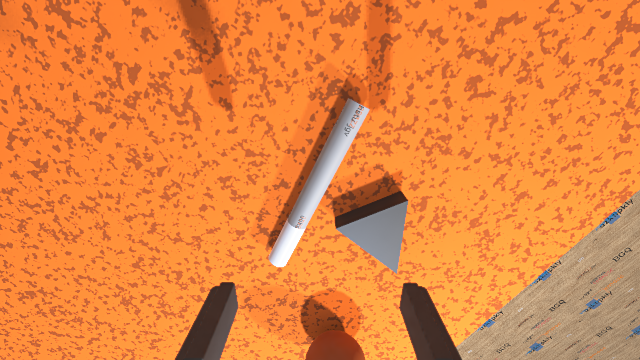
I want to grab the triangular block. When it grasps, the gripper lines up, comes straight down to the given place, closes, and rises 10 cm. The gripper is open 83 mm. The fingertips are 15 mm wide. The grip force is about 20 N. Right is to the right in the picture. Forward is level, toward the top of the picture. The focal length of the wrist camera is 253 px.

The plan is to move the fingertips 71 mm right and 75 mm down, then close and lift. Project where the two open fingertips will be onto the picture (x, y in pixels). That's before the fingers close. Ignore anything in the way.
(356, 219) and (462, 219)

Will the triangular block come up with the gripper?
No.
